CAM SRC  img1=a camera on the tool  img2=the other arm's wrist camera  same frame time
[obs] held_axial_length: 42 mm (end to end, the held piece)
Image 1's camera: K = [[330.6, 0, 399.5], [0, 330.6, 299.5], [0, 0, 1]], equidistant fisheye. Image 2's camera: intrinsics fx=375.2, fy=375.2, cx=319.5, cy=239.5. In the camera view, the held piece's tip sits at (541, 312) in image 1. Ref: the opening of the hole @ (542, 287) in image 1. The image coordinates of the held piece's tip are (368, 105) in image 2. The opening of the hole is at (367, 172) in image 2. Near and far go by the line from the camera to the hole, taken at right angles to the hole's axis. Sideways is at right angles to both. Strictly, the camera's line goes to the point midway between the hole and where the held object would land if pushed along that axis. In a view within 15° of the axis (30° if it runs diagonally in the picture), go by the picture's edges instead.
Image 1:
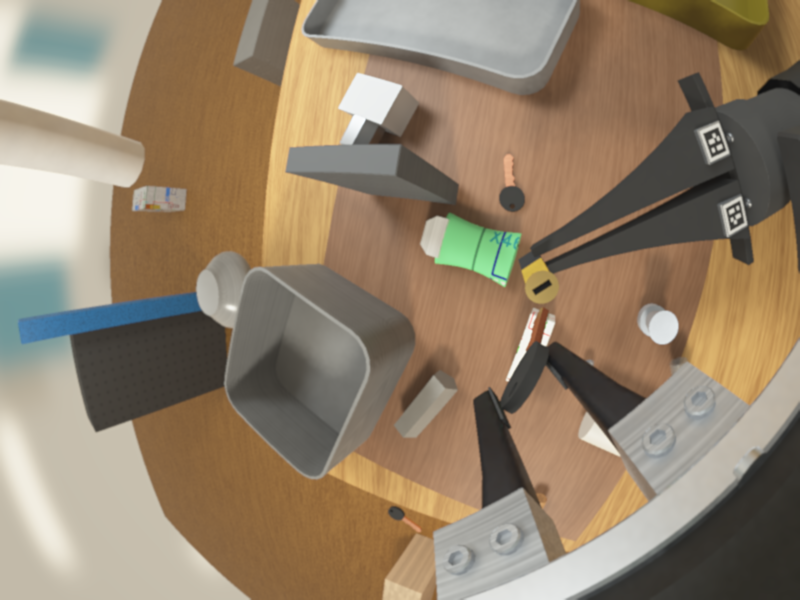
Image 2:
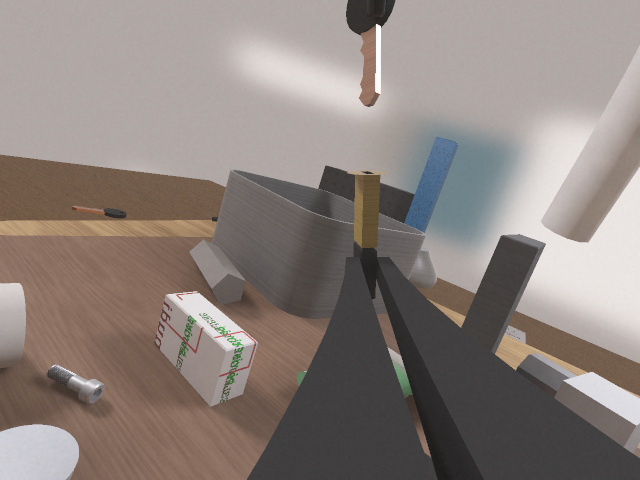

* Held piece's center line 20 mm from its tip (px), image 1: (532, 347)
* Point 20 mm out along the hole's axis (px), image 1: (550, 307)
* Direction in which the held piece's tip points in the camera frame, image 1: [0.48, -0.45, 0.75]
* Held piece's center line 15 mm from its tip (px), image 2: (369, 59)
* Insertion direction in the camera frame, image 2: [0.00, 0.96, 0.29]
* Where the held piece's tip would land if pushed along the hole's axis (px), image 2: (366, 171)
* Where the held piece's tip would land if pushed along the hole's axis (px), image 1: (534, 290)

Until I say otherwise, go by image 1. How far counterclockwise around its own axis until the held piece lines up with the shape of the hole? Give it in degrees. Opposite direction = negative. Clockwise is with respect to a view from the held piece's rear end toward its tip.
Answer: -32

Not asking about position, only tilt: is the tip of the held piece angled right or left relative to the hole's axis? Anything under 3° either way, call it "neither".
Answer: Right

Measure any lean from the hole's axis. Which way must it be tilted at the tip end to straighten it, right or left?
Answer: left

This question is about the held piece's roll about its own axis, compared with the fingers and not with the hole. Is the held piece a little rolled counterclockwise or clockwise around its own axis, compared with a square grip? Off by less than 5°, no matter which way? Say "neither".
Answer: Counterclockwise

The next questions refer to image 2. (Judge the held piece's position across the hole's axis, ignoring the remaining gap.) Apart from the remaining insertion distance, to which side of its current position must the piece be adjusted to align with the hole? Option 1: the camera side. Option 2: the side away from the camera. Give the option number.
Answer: 1

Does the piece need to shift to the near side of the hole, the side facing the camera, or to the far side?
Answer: near
